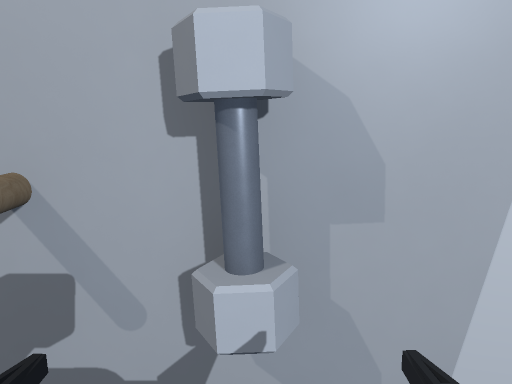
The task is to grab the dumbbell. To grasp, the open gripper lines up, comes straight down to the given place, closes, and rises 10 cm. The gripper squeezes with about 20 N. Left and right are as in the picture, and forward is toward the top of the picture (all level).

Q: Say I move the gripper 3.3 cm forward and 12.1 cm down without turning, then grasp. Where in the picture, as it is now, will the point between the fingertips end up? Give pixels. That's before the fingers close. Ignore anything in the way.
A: [239, 185]

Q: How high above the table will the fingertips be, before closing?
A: 2.5 cm

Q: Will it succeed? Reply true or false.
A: true

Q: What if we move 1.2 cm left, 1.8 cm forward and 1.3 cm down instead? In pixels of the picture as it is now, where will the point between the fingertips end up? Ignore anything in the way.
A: [190, 287]

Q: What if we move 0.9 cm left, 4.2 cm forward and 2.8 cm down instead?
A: [203, 207]

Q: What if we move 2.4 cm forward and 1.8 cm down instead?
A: [227, 265]

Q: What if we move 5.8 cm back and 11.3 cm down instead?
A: [240, 331]

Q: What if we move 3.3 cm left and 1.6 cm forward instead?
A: [114, 312]
